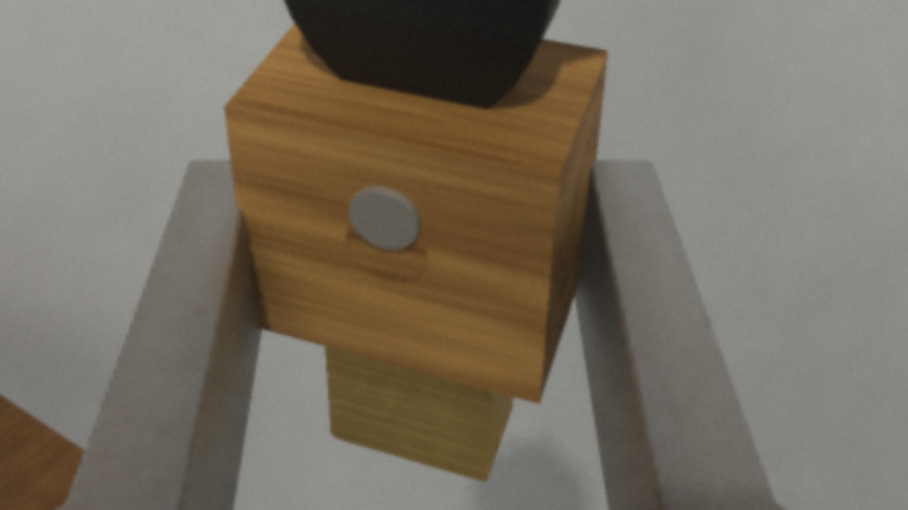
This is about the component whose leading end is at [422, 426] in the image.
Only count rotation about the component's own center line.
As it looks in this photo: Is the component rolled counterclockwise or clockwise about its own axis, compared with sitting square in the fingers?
Clockwise
